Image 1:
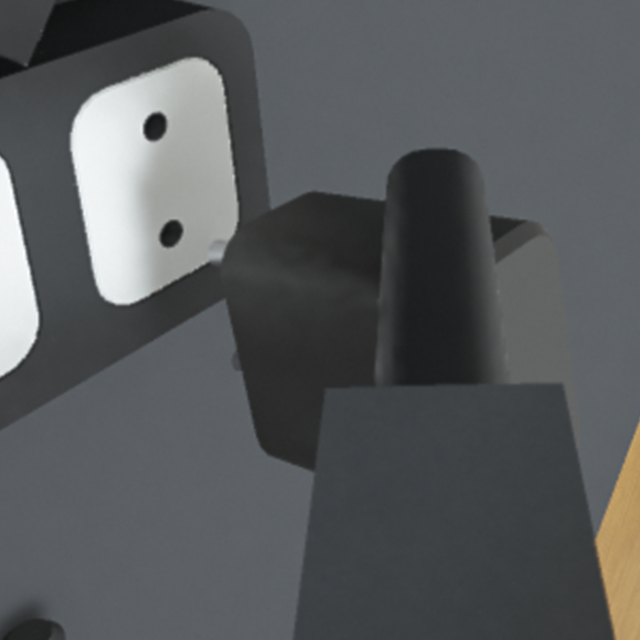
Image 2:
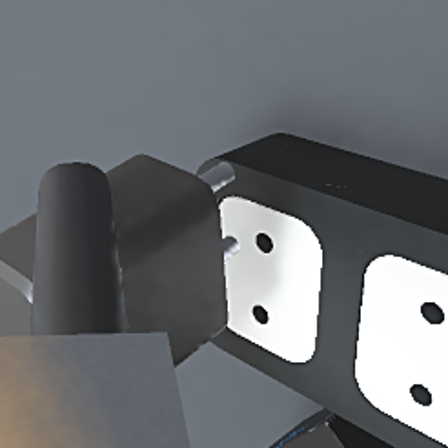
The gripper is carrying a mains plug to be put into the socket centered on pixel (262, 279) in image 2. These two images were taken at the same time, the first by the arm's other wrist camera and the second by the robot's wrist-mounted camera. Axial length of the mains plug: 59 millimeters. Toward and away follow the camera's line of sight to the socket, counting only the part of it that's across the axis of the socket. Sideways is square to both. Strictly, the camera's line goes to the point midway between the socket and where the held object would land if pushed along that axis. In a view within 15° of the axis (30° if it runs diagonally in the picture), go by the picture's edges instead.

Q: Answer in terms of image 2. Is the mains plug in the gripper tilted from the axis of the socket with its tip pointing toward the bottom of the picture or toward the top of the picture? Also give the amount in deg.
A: Up, 7°
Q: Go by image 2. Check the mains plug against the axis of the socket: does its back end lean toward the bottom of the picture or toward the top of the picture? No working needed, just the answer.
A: Down
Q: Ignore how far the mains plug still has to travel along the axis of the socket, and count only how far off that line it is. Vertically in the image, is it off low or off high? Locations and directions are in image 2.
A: High
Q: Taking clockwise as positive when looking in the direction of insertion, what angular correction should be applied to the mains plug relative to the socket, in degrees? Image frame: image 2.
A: -2°
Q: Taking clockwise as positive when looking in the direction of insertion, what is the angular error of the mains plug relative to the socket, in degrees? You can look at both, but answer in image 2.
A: 2°
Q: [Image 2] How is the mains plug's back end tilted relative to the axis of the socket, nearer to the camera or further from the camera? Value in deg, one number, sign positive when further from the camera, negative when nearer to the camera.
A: +7
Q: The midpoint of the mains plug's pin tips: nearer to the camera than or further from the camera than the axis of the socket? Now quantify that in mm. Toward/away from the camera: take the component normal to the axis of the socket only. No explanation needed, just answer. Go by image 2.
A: Nearer, 12.1 mm
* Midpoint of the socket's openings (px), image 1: [163, 181]
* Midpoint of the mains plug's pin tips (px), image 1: [228, 305]
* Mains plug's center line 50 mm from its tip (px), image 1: [472, 366]
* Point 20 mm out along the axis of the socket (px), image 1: [249, 215]
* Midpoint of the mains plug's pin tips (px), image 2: [231, 207]
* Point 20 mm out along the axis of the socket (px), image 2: [204, 312]
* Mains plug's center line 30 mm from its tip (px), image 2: [131, 275]
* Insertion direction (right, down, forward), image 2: [0.77, -0.25, 0.59]
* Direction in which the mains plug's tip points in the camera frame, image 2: [0.76, -0.40, 0.51]
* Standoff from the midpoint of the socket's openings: 9.5 mm
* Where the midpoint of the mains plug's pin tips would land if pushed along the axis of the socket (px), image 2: [258, 194]
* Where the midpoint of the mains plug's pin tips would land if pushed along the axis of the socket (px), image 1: [190, 287]
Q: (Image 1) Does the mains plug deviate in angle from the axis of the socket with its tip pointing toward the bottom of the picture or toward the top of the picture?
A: Down
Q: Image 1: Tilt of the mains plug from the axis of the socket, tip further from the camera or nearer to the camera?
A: Further
